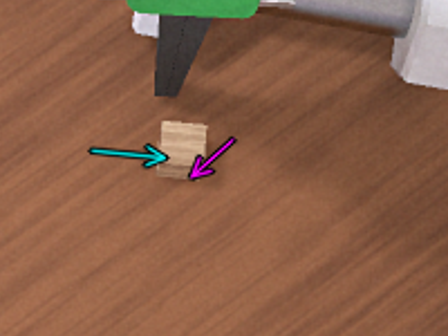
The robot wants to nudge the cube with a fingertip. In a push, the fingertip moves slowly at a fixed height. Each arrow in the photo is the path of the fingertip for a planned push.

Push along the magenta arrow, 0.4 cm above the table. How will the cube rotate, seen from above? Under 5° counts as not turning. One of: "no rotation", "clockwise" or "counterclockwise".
clockwise
